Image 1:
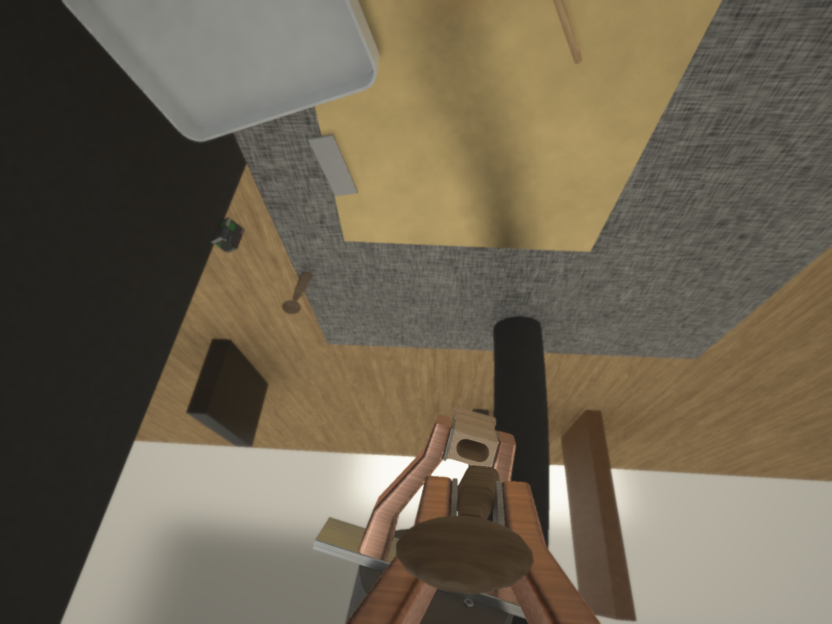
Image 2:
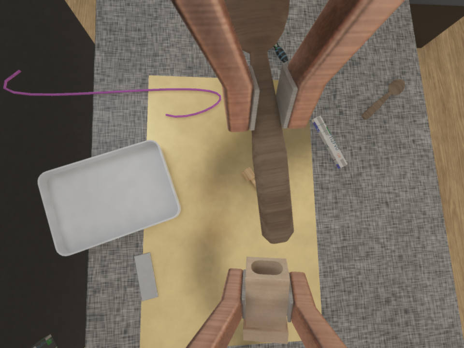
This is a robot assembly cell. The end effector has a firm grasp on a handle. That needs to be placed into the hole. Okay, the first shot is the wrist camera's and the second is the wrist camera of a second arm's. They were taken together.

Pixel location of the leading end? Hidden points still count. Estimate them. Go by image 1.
[482, 474]

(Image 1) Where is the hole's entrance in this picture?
[472, 450]

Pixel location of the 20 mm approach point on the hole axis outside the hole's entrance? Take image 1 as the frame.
[473, 464]

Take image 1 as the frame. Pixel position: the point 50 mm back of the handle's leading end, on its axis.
[476, 498]

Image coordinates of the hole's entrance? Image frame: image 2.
[266, 267]

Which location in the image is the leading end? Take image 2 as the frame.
[278, 240]

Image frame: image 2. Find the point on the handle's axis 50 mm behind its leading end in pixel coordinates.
[266, 128]

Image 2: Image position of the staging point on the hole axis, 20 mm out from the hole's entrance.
[268, 234]

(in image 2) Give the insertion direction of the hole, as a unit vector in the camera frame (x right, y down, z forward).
[0.04, 0.91, 0.41]

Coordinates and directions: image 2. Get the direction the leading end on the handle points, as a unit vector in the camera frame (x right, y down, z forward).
[0.14, 0.96, 0.22]

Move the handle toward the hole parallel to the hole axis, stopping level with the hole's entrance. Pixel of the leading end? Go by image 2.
[276, 272]

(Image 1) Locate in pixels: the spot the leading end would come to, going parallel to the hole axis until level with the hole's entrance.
[480, 459]

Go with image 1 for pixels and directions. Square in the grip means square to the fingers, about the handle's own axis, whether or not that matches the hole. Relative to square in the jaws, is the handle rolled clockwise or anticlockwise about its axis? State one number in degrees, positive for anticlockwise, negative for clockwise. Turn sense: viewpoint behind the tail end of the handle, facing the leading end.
-1

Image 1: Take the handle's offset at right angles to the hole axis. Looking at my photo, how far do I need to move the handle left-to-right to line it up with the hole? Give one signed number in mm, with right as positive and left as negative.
-3 mm

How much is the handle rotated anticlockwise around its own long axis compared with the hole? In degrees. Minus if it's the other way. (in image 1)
12

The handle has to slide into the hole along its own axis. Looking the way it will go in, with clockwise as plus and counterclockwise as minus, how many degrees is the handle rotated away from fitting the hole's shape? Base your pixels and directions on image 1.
-12°

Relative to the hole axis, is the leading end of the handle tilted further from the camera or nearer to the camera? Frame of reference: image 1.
Further

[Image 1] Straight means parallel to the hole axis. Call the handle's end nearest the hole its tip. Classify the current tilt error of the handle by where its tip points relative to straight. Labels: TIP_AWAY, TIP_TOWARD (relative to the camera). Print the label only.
TIP_AWAY

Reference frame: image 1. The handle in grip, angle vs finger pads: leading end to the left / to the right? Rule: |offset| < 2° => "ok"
Right

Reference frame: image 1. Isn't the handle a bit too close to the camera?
No

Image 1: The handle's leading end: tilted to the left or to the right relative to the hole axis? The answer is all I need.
Right

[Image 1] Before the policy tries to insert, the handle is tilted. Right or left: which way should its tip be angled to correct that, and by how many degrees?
Left, 3 degrees

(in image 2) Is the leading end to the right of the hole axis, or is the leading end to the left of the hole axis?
Right

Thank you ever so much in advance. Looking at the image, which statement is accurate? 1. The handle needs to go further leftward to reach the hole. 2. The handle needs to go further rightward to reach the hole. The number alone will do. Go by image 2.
1

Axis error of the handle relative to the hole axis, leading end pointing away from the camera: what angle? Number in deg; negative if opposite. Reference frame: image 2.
-10
